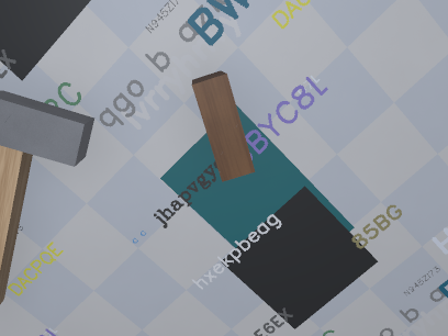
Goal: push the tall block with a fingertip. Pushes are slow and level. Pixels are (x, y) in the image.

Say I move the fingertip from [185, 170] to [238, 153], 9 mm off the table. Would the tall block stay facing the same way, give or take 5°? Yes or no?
No
